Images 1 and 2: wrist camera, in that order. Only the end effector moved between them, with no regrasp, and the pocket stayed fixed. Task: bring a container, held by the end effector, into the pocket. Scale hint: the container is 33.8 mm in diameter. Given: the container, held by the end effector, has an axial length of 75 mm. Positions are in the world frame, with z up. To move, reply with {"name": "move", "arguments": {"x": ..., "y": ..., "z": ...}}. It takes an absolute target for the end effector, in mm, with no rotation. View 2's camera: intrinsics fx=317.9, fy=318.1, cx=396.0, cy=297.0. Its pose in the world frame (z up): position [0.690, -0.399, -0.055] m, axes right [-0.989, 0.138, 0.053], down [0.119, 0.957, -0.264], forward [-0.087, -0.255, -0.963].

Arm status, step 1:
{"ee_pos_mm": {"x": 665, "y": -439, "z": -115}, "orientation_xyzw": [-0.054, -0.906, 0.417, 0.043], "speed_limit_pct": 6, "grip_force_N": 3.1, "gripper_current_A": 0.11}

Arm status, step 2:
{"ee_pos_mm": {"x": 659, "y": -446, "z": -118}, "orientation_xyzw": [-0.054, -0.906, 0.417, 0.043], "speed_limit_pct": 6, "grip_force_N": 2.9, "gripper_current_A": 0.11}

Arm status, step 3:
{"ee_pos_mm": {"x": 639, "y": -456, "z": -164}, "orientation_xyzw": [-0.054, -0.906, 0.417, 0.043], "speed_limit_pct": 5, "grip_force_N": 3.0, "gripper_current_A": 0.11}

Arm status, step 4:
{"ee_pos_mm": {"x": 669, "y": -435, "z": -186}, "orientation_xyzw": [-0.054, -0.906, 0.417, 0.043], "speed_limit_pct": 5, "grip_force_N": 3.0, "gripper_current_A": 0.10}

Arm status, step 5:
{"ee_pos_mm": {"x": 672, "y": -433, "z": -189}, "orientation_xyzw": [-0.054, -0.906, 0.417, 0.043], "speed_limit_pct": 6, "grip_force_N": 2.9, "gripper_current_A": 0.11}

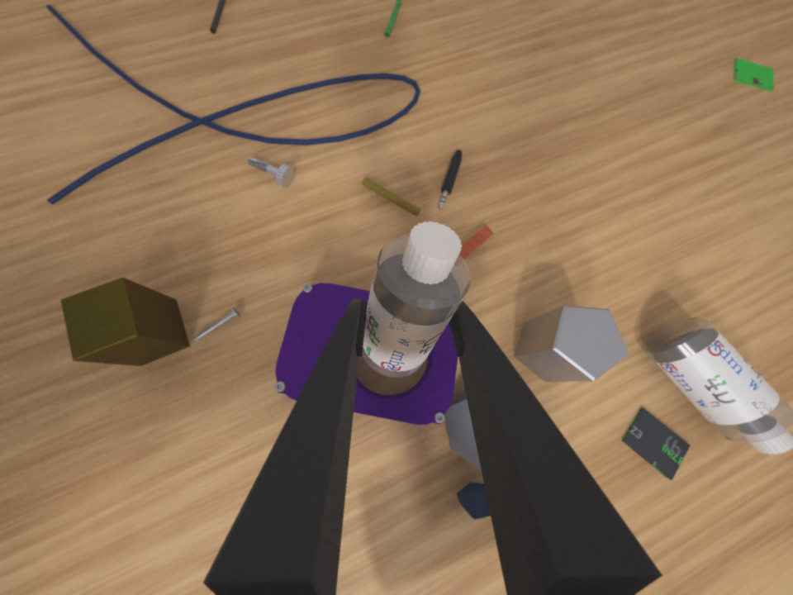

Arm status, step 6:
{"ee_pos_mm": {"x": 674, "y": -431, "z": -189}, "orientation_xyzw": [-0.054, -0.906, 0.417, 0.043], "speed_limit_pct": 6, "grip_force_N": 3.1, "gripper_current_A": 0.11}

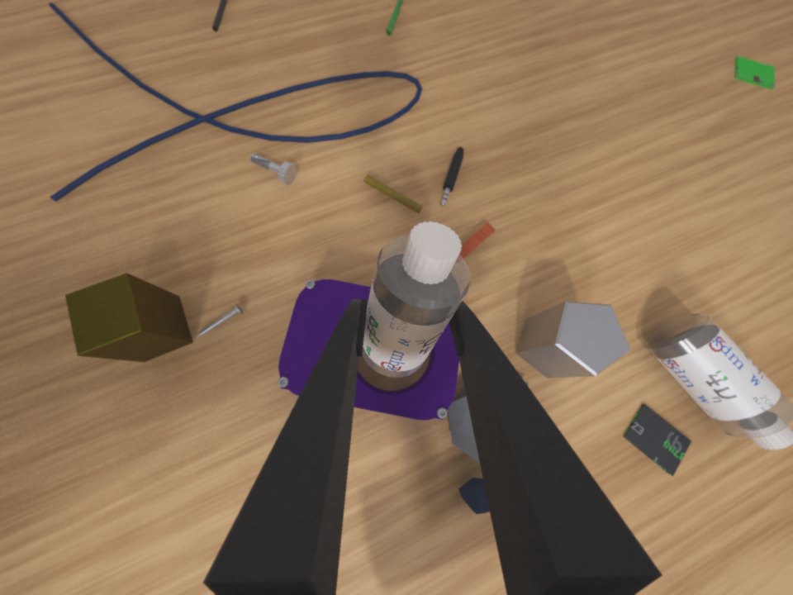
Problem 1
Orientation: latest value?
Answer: [-0.054, -0.906, 0.417, 0.043]
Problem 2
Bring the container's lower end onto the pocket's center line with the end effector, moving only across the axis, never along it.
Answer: {"name": "move", "arguments": {"x": 674, "y": -431, "z": -189}}
